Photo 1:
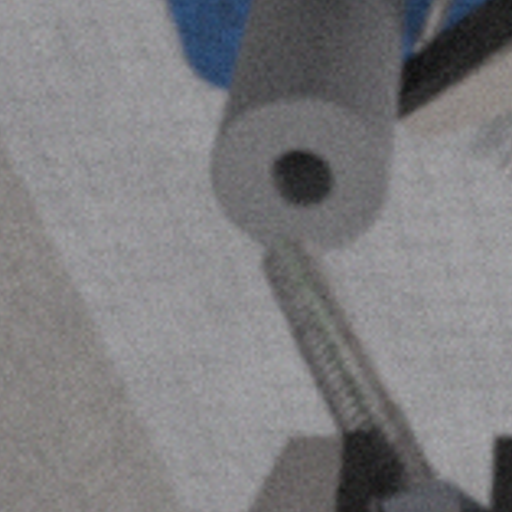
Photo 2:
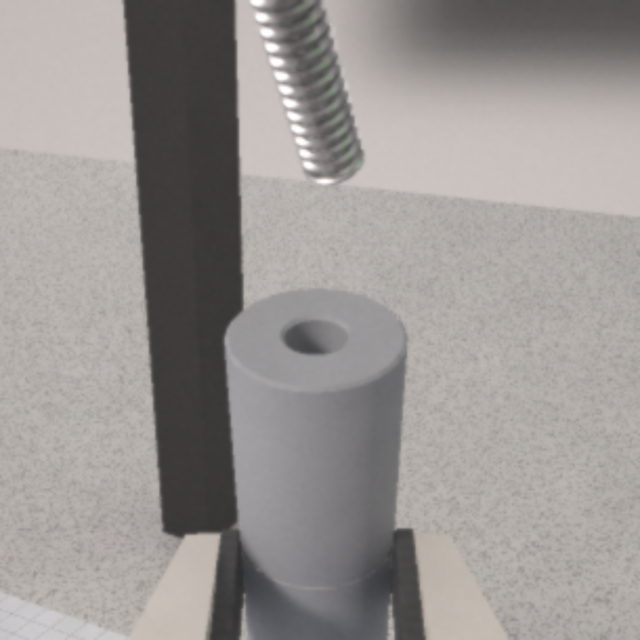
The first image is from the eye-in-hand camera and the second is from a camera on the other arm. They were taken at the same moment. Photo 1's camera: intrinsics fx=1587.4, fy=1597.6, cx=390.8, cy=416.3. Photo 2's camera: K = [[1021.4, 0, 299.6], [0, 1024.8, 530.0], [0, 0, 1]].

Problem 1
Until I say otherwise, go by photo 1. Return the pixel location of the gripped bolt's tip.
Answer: [289, 258]
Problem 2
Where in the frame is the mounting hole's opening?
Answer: [300, 179]
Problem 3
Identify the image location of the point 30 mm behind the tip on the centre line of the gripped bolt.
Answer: [384, 452]
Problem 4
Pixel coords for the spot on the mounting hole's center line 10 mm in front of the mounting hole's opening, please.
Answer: [291, 230]
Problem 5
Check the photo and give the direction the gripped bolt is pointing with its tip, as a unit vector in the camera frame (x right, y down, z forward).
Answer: [-0.31, -0.61, 0.73]
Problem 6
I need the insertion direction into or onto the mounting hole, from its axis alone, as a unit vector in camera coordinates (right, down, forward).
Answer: [0.04, -0.63, 0.77]
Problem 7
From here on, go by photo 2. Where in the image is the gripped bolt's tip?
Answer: [334, 164]
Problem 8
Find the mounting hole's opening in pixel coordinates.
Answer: [316, 334]
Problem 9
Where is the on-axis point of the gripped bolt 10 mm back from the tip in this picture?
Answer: [307, 69]
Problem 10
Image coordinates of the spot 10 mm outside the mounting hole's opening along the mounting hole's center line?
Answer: [315, 249]
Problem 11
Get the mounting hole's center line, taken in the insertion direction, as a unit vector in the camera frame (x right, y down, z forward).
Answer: [0.01, 0.72, 0.69]
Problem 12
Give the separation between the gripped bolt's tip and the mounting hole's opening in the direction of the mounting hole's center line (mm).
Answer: 20 mm
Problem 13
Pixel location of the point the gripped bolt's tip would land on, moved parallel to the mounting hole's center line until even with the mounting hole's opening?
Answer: [332, 348]
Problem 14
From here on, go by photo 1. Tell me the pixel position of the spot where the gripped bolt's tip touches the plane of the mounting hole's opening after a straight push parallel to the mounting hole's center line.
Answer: [307, 154]
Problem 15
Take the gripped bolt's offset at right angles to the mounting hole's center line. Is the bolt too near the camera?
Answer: Yes
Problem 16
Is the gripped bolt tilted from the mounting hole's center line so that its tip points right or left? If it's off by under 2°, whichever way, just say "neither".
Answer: Left
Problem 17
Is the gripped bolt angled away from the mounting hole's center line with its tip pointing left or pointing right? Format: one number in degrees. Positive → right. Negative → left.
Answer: -20
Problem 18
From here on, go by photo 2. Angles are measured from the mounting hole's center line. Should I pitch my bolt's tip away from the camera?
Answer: No.
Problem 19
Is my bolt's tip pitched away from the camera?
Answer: Yes.
